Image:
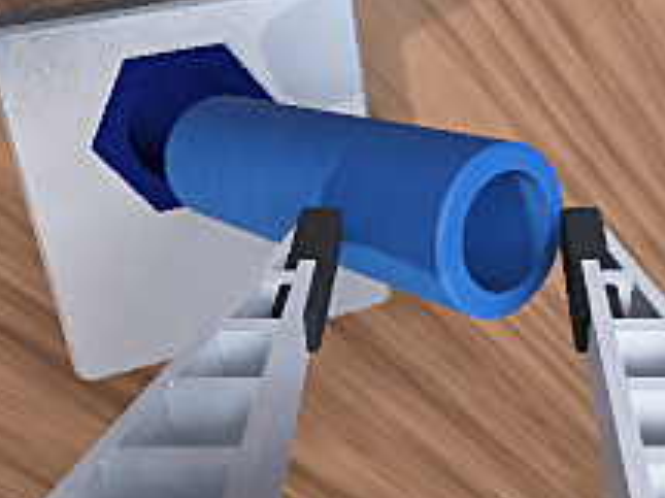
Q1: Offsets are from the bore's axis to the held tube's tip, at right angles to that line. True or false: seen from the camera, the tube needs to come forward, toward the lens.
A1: False

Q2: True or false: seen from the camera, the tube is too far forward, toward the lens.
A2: True

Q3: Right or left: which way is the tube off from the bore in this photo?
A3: It's off to the right.

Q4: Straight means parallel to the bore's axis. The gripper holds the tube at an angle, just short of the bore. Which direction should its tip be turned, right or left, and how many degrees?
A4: Right, 24 degrees

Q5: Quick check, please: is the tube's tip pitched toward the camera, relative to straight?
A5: No
